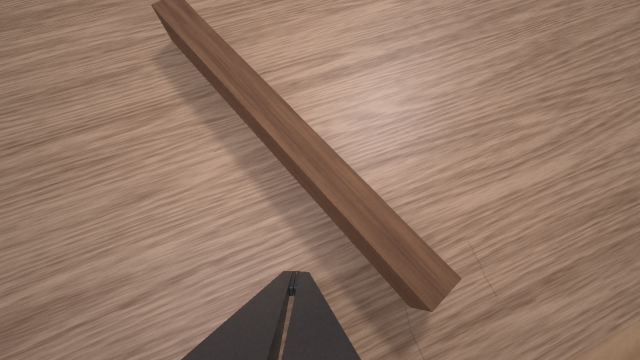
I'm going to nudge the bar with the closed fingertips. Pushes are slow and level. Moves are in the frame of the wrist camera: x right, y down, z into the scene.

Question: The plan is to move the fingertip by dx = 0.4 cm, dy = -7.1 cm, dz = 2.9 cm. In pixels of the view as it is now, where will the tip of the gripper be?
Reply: [307, 140]

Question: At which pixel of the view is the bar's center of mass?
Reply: [275, 126]

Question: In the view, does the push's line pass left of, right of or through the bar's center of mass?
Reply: Right of it

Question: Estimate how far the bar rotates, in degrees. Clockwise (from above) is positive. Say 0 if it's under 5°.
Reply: -11
